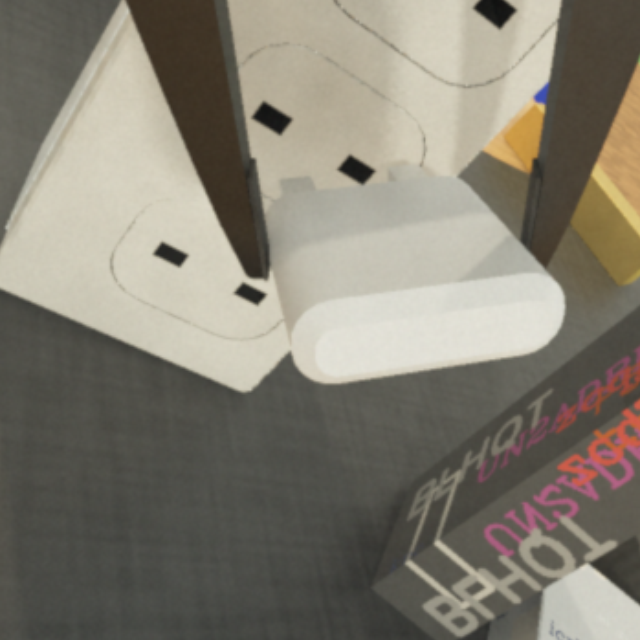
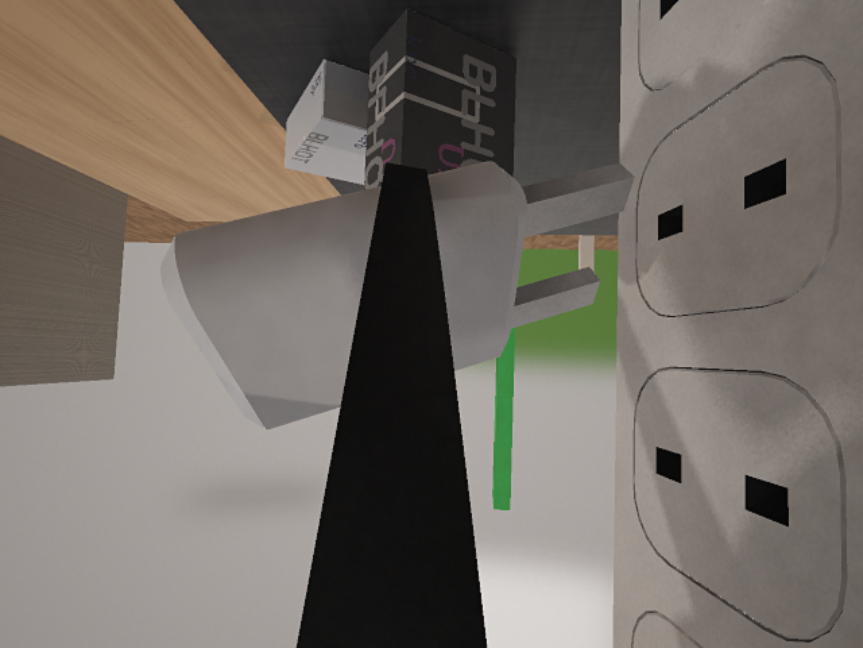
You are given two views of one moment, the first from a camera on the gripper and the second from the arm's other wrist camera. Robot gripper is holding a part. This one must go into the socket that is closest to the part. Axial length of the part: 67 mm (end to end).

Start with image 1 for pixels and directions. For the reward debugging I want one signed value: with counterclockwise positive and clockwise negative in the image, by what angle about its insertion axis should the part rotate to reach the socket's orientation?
-38°

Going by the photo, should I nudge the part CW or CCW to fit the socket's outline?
Nudge it 38° CW.

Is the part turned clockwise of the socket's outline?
No.

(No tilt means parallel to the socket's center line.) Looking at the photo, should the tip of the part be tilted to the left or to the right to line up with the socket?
To the right.

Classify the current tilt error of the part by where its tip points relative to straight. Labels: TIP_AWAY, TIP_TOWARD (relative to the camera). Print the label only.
TIP_AWAY

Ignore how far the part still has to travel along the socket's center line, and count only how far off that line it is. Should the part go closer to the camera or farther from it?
Farther

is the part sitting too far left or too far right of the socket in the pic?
too far right
